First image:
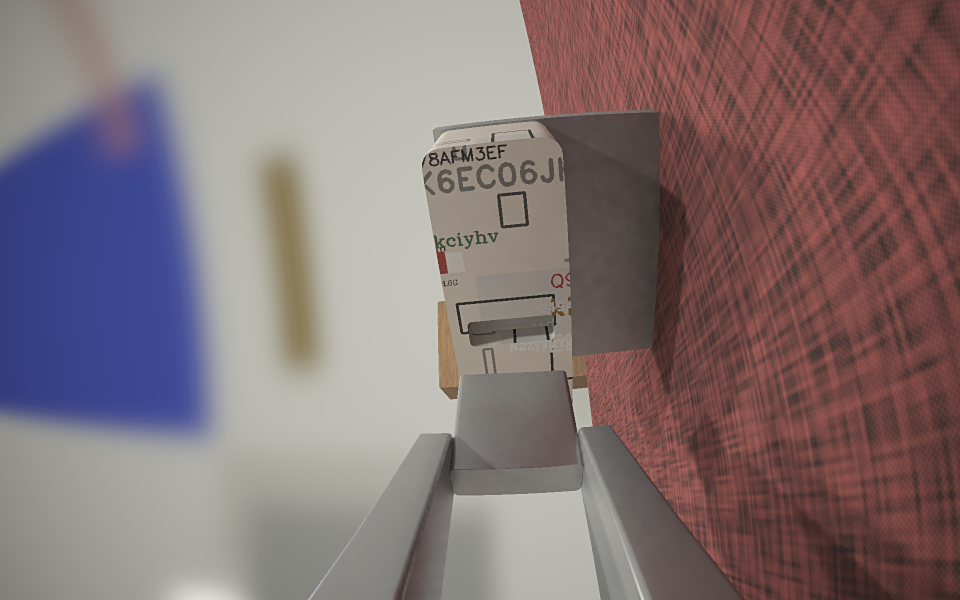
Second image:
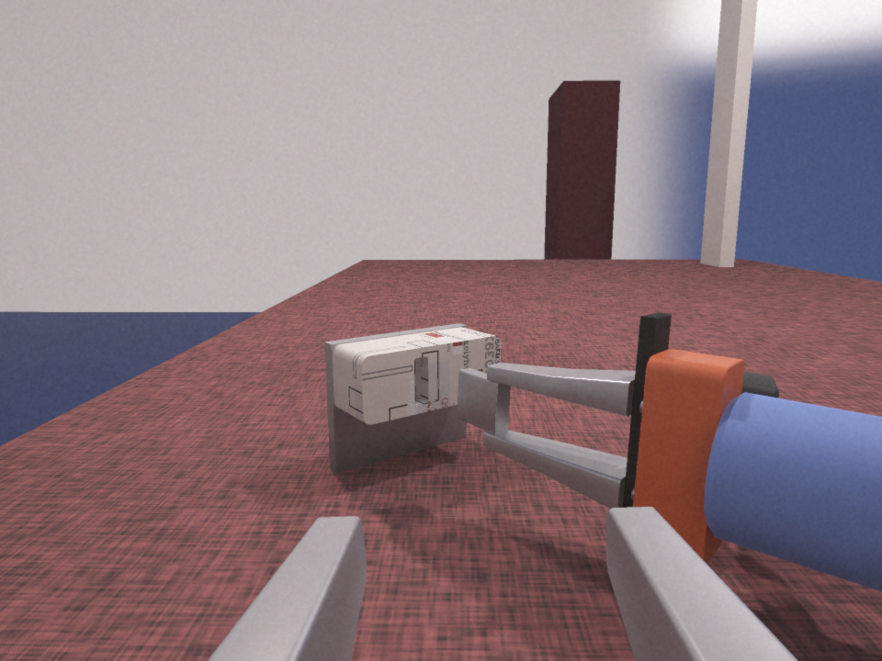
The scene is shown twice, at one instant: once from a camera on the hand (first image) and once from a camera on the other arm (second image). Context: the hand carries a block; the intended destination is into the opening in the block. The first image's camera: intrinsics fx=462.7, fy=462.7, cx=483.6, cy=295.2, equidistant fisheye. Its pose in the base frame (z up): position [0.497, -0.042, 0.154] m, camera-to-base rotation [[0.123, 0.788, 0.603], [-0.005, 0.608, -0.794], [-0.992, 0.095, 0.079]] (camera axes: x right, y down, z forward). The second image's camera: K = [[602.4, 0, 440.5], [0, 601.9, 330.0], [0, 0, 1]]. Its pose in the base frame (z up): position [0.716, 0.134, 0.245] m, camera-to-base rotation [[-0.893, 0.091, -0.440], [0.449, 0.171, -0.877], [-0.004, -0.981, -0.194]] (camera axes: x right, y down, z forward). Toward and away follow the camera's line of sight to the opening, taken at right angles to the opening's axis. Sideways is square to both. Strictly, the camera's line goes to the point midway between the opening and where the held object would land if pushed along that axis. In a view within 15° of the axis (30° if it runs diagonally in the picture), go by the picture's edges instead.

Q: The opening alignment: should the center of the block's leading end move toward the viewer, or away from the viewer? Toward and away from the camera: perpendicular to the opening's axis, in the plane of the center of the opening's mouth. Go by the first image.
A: Away
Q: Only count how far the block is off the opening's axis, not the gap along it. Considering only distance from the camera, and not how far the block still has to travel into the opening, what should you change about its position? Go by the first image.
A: Move it farther from the camera
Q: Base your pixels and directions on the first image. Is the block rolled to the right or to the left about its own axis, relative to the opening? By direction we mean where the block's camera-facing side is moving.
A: Right
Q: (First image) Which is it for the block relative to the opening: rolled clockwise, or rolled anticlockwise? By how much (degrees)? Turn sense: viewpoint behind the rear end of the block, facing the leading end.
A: Clockwise, 3 degrees
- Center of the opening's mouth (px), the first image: (511, 331)
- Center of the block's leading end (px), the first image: (513, 386)
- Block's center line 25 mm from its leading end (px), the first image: (516, 467)
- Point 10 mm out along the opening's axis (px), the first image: (512, 350)
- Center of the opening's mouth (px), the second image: (421, 380)
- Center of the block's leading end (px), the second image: (464, 393)
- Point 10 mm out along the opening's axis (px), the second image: (432, 385)
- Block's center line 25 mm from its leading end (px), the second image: (497, 406)
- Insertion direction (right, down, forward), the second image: [-0.58, -0.16, 0.80]
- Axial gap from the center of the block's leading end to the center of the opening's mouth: 30.7 mm
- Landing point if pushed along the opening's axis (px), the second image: (428, 379)
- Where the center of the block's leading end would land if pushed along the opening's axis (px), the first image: (510, 317)
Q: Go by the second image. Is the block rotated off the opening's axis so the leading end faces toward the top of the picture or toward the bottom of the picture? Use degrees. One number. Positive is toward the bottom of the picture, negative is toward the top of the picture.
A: 0
